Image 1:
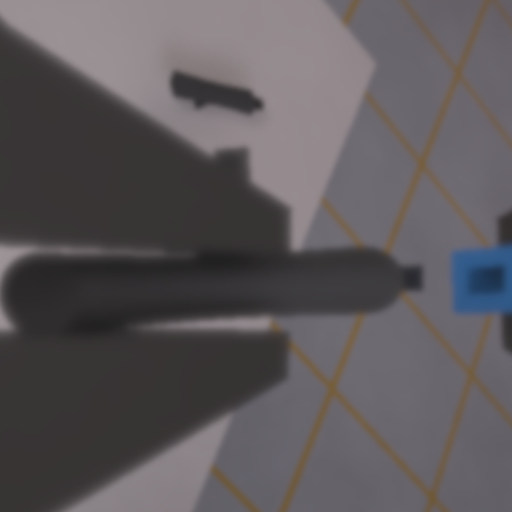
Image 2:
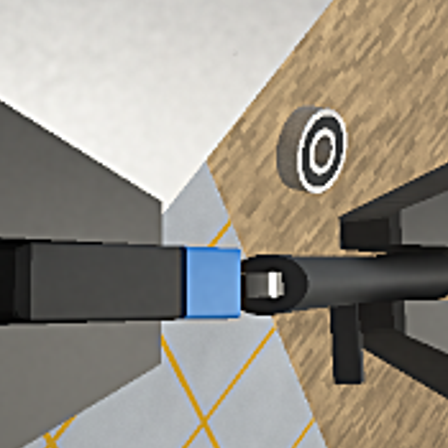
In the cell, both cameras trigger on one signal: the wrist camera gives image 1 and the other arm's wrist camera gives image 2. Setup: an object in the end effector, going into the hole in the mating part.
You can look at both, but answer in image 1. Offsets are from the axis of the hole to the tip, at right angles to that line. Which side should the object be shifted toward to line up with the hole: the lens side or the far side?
the lens side
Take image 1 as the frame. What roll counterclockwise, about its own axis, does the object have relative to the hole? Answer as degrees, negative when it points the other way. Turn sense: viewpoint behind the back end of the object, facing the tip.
-3.2
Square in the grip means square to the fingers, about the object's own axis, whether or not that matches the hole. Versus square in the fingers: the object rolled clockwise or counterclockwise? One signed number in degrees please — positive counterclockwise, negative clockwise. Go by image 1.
0.5
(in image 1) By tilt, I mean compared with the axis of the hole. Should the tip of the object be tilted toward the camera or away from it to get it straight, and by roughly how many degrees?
Away from the camera, 3.0°
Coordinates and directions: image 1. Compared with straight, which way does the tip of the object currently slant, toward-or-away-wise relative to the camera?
Toward the camera
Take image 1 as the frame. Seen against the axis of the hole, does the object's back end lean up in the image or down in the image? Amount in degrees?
Down, 2.0°
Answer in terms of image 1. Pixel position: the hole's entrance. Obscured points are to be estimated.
[486, 280]
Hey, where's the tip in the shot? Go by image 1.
[407, 278]
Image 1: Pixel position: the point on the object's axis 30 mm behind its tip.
[131, 290]
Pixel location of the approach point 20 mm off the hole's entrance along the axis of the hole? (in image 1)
[341, 278]
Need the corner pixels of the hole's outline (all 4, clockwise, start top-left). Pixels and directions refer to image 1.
[466, 268], [504, 265], [505, 292], [468, 294]
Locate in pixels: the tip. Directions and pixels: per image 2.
[228, 286]
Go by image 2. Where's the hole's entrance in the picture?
[205, 283]
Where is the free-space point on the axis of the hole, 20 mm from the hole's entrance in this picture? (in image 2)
[338, 284]
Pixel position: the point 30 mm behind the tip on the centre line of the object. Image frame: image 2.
[389, 278]
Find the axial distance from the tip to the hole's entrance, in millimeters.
7.3 mm
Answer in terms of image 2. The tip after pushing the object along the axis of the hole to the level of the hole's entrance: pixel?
[175, 286]
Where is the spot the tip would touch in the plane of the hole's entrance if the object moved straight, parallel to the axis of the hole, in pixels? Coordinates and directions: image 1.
[456, 278]
